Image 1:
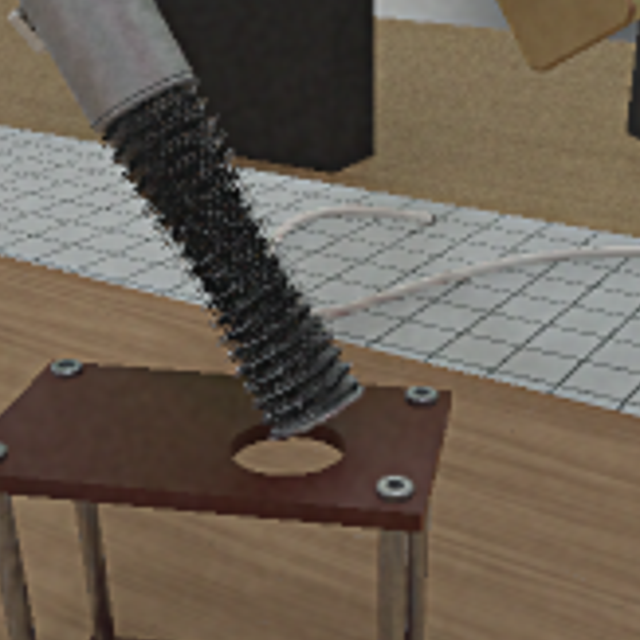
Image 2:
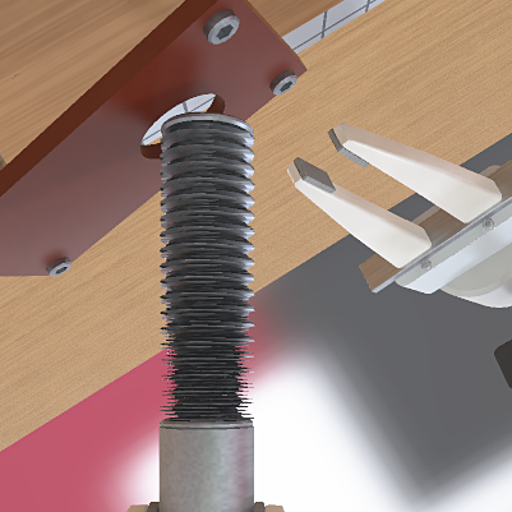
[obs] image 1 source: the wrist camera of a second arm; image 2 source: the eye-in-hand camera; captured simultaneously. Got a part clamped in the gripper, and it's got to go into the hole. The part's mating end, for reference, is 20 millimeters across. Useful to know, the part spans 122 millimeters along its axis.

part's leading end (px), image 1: [319, 416]
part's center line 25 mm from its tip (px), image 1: [250, 294]
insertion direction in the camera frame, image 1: [-0.01, 0.85, 0.52]
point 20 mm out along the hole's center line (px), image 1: [284, 345]
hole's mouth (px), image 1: [288, 446]
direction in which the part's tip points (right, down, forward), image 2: [0.00, -1.00, 0.02]
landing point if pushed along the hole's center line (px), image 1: [319, 440]
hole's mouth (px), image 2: [183, 127]
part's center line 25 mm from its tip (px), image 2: [207, 248]
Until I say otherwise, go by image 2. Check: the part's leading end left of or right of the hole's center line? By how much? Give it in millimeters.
4 mm right
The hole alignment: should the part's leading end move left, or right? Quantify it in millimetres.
4 mm left
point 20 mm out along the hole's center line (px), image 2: [232, 205]
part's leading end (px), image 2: [207, 129]
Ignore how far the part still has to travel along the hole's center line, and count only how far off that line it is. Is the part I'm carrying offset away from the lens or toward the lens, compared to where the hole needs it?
It's offset toward the lens.
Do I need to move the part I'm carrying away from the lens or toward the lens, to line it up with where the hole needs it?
I need to move it away from the lens.
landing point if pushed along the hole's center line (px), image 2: [195, 109]
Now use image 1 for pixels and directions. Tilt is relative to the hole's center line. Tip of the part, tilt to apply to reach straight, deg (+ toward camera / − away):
-18°
